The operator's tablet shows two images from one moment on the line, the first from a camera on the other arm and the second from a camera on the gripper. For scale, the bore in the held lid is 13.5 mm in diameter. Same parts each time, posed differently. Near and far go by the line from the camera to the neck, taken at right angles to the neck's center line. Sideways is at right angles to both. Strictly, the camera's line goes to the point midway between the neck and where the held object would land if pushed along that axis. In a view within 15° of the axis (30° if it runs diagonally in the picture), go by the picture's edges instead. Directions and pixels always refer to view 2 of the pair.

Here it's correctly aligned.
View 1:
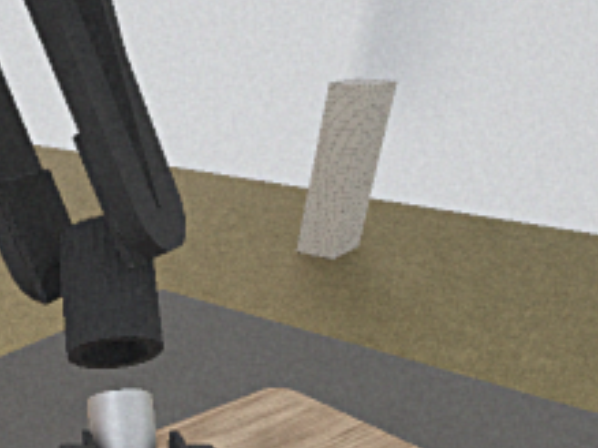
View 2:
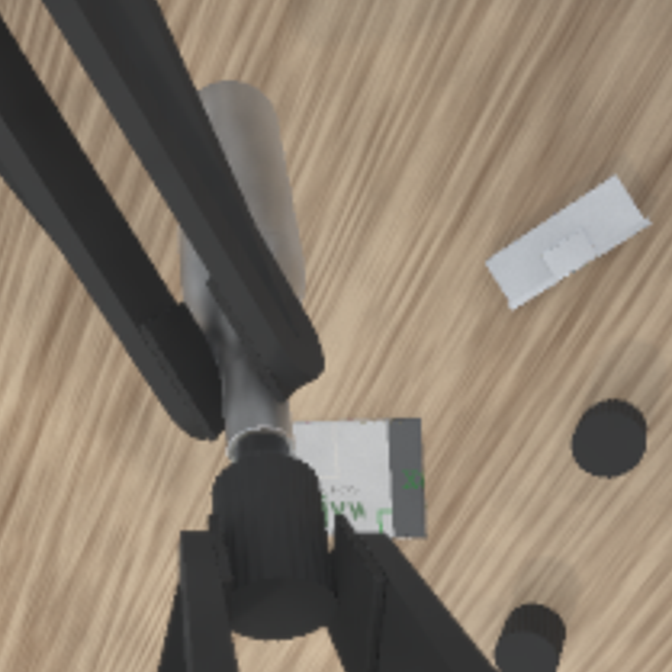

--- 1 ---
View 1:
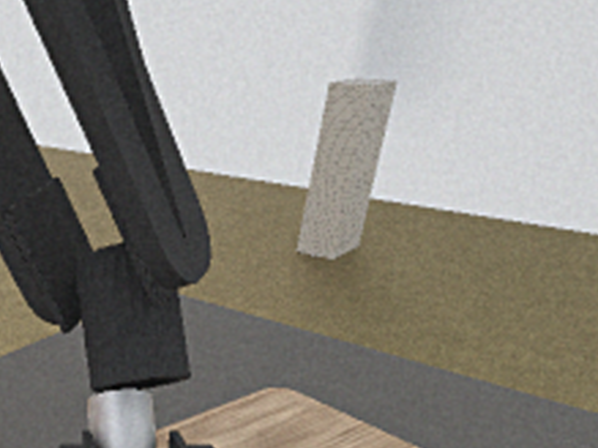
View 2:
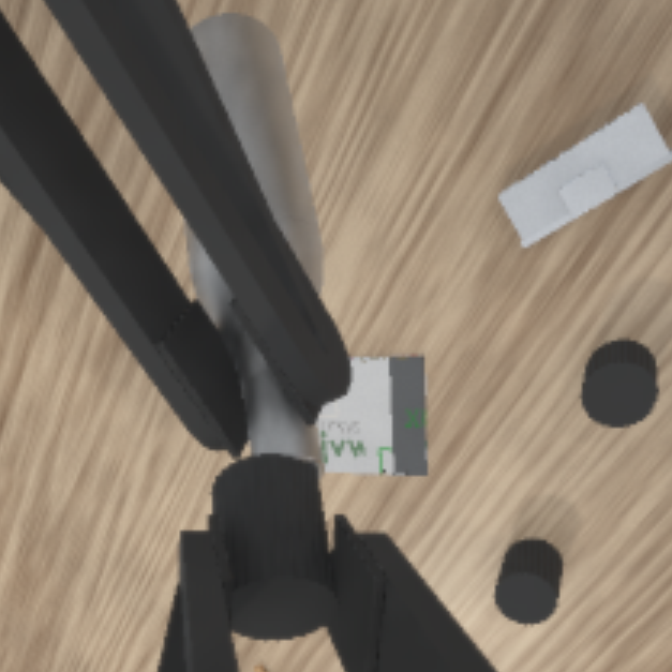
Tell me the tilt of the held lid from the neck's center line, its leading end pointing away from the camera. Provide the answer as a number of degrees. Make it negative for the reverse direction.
10

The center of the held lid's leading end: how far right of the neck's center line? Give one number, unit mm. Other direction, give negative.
-4

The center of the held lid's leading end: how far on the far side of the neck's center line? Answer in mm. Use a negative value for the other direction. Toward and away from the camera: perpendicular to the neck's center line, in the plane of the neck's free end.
0

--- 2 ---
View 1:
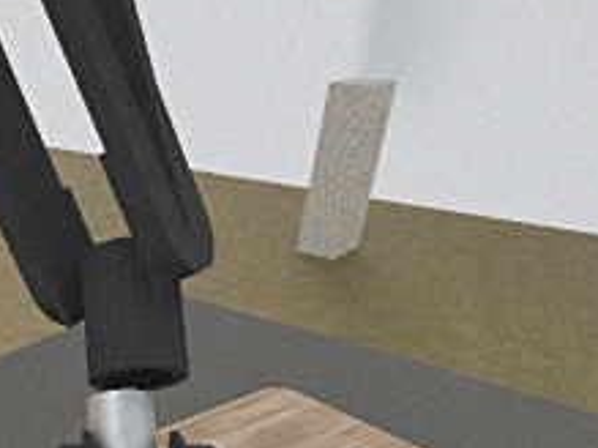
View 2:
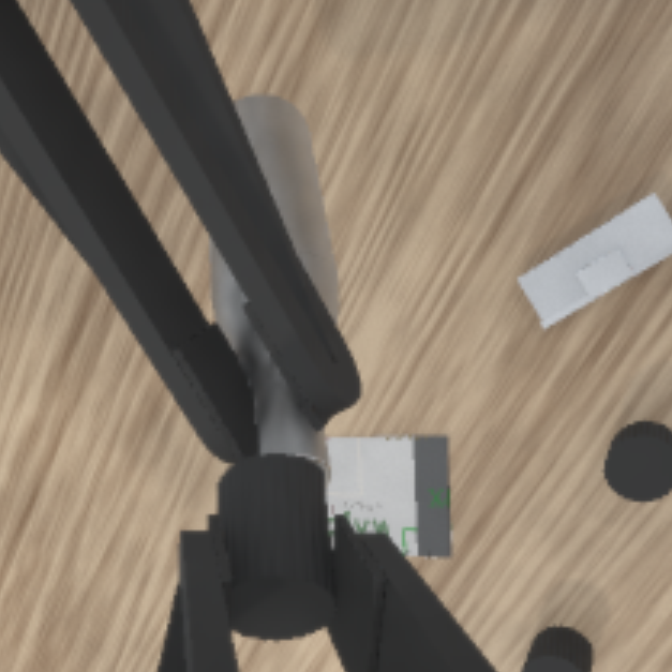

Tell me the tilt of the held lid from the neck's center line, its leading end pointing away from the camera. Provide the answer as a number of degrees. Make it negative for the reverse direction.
0

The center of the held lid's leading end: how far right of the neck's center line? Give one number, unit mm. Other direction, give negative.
-5

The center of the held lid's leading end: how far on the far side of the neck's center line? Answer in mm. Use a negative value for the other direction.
-1

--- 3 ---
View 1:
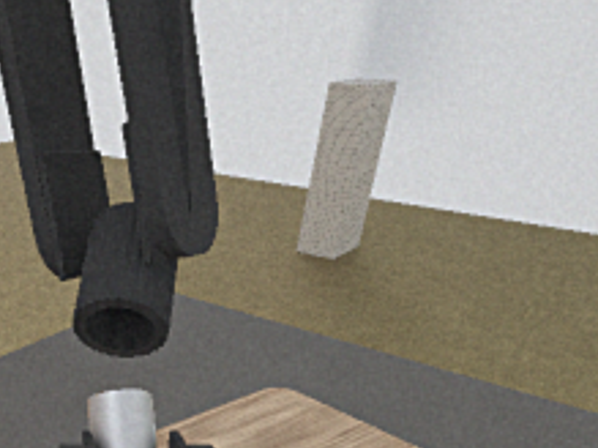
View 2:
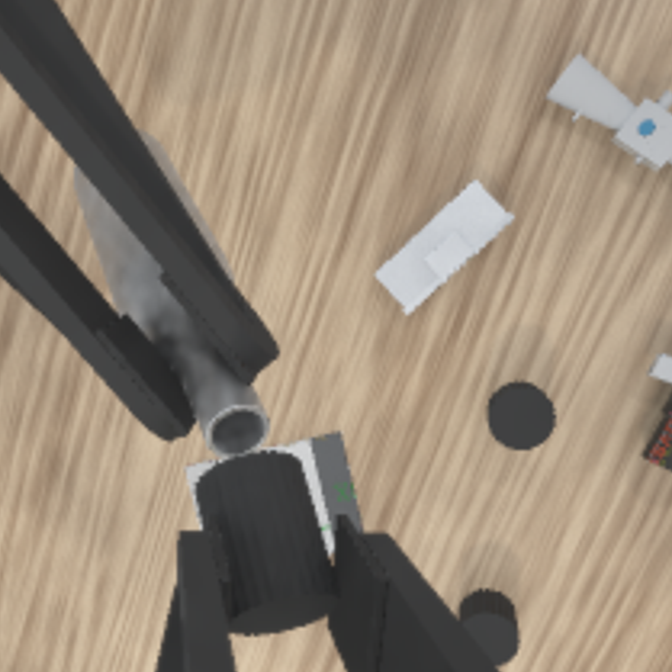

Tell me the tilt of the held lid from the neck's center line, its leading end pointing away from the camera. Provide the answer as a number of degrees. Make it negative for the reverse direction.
-19

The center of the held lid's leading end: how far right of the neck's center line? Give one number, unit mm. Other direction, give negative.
-2

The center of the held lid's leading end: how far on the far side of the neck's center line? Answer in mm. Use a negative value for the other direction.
-1

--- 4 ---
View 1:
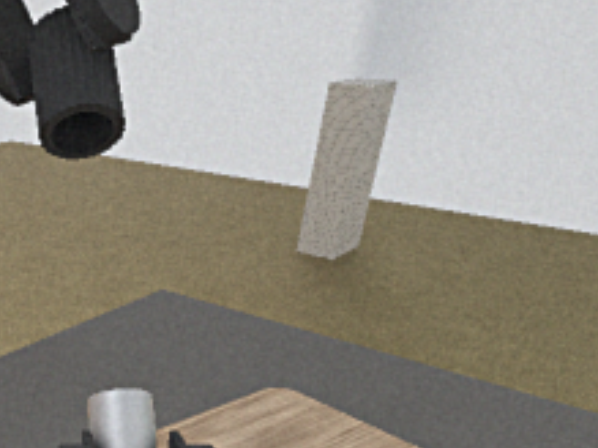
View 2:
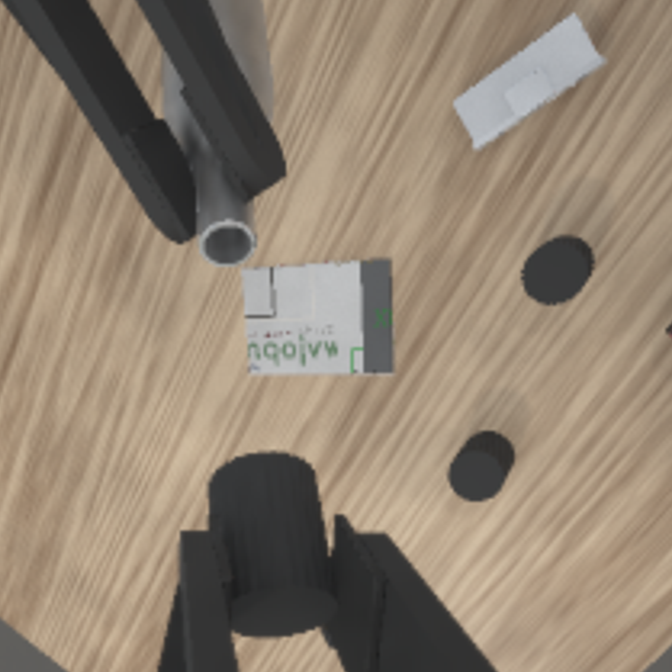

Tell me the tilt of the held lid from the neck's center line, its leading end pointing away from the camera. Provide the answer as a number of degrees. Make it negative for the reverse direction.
0

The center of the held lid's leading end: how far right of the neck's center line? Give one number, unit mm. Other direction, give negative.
3

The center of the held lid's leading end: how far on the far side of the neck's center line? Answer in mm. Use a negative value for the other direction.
1
